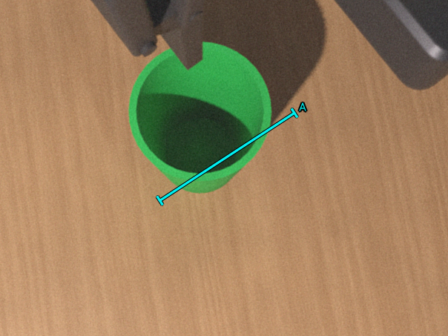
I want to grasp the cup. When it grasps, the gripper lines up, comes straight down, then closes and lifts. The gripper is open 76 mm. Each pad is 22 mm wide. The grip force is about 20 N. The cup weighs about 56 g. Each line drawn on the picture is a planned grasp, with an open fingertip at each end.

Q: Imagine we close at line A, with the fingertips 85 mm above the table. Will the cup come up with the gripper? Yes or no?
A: Yes
